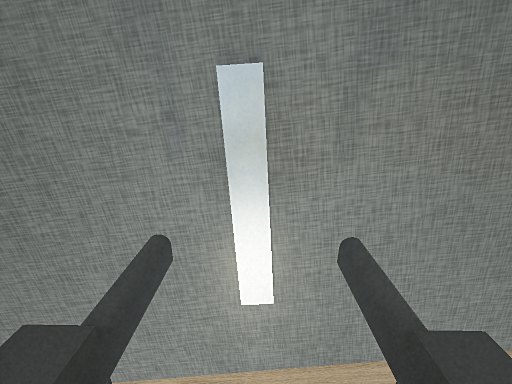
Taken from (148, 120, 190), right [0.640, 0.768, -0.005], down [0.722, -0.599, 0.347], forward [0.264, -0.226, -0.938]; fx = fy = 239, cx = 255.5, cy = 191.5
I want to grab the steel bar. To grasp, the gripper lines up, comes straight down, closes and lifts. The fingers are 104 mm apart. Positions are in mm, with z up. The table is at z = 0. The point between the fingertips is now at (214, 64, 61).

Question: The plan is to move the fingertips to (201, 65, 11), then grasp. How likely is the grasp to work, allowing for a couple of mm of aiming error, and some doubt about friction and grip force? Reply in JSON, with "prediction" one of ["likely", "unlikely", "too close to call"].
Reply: {"prediction": "too close to call"}

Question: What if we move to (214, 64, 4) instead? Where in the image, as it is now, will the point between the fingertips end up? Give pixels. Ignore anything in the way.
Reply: (255, 212)

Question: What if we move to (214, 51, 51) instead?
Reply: (240, 252)

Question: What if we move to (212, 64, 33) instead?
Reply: (253, 226)

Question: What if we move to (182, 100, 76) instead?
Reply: (269, 186)

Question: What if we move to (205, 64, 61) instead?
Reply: (245, 240)

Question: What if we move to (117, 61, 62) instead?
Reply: (131, 131)

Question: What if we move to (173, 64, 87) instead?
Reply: (200, 225)

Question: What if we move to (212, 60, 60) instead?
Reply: (247, 250)
